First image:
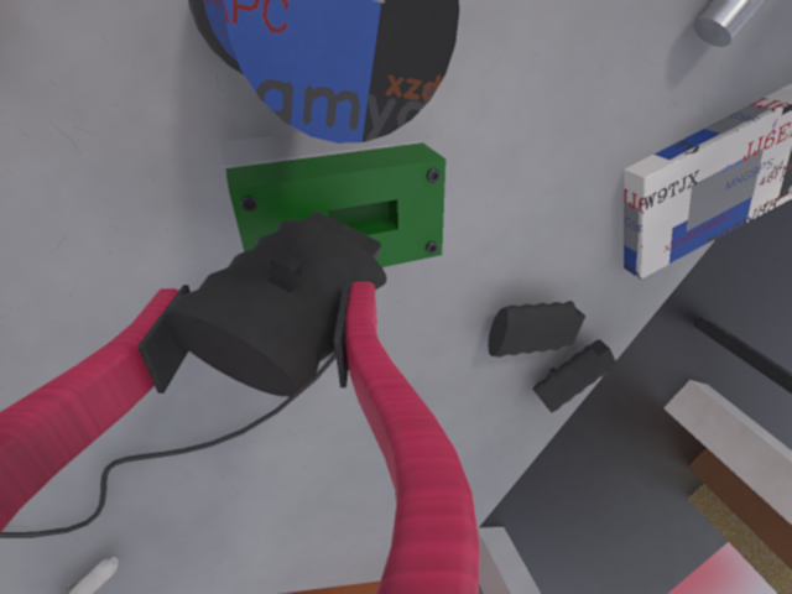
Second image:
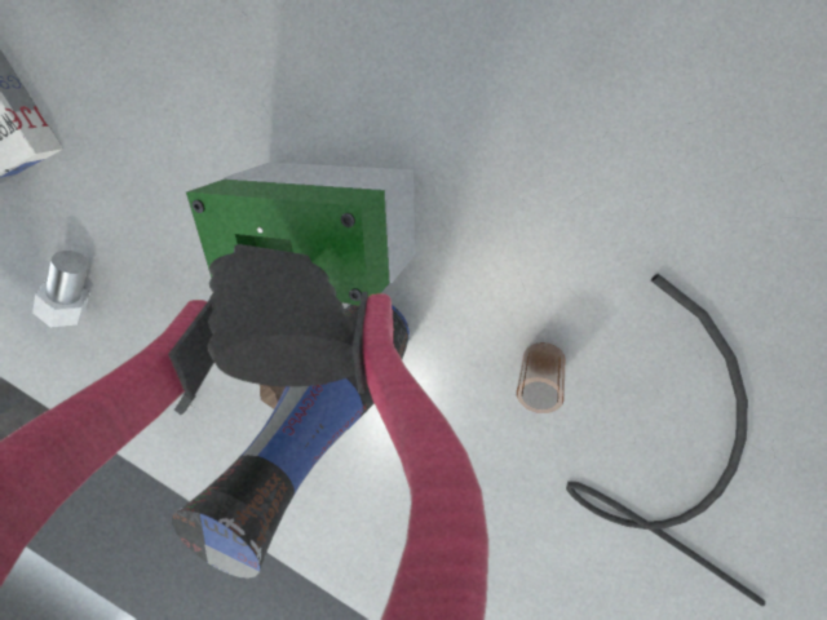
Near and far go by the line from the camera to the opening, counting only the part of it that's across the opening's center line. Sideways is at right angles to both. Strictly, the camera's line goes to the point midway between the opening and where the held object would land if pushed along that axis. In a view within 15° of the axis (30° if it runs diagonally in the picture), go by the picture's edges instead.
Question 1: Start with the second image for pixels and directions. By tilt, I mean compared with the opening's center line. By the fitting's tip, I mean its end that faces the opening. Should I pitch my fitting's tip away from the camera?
No.

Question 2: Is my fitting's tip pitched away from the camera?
Yes.

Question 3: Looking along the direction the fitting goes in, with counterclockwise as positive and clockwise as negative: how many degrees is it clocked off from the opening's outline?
-19.7°

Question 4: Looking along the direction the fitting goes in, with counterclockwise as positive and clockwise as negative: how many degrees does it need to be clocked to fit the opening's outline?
19.7°

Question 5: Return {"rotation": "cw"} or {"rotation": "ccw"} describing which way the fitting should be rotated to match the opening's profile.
{"rotation": "ccw"}

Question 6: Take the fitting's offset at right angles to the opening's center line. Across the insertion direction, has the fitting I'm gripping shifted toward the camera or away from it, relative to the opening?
It has shifted toward the camera.

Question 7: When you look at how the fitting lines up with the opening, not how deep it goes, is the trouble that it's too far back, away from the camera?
No

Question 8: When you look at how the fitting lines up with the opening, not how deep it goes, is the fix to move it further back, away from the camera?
Yes

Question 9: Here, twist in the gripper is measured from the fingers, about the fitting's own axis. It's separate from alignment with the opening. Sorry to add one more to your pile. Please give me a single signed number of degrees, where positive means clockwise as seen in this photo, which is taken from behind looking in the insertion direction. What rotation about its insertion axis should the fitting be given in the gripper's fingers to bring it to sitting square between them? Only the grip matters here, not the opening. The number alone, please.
-20.2

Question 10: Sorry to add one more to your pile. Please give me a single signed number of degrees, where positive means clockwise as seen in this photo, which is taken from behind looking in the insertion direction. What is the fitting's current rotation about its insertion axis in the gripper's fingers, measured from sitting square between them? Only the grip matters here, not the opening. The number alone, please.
20.2

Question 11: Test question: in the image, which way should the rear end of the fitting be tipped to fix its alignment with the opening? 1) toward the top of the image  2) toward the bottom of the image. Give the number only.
1

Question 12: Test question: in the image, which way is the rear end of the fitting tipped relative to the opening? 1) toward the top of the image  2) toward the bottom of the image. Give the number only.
2

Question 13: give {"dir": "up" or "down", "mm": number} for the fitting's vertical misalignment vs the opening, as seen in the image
{"dir": "down", "mm": 4.8}

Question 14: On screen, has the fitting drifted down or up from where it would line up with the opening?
Down
